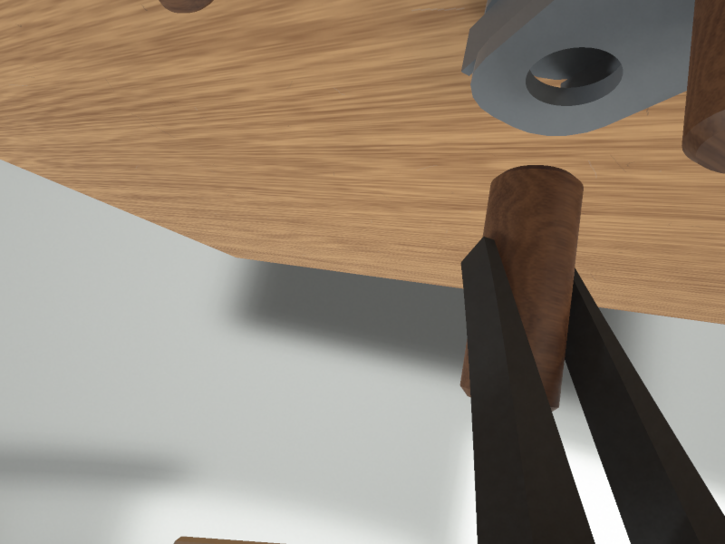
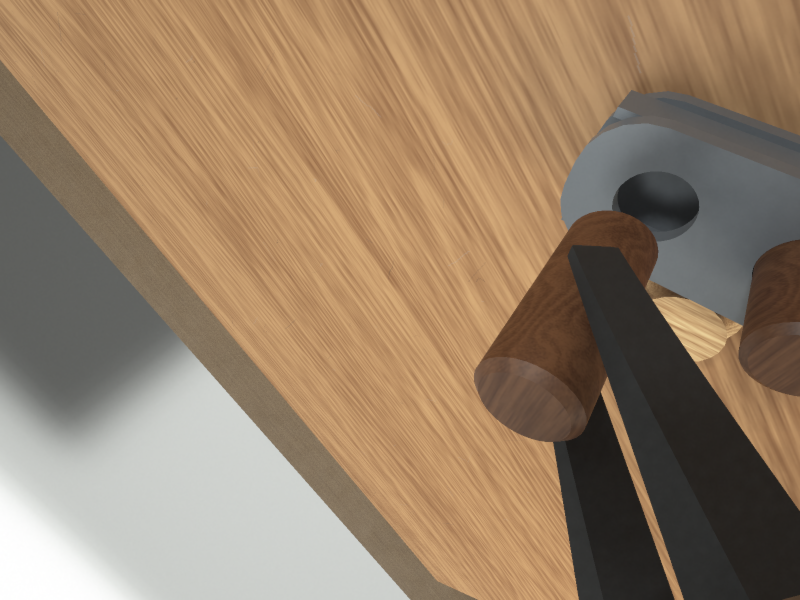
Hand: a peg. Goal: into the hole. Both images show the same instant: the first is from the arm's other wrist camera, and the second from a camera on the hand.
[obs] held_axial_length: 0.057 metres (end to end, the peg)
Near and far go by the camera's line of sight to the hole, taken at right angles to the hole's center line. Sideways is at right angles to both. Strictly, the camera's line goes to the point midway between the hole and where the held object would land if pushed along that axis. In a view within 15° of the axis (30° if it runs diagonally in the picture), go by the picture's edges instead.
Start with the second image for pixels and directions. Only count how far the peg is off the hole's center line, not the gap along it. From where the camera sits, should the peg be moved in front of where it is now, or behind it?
behind

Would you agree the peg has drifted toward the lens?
Yes

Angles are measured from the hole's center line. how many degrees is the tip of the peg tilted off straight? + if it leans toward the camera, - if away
+1.5°

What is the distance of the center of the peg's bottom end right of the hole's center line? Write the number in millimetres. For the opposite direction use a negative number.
-5

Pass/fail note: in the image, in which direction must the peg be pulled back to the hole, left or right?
Right
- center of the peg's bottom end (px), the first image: [536, 181]
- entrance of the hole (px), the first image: [571, 79]
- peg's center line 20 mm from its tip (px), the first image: [526, 254]
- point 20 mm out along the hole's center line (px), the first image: [561, 148]
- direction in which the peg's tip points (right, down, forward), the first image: [0.19, -0.97, 0.17]
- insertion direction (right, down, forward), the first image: [0.22, -0.96, 0.18]
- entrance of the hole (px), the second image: [653, 208]
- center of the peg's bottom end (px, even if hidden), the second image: [611, 244]
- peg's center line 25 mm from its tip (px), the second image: [579, 303]
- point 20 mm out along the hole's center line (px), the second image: [636, 242]
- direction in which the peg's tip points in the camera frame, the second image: [0.56, -0.61, 0.56]
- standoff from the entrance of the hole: 28 mm
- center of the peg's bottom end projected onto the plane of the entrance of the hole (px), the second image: [638, 195]
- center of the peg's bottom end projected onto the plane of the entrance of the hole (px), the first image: [550, 86]
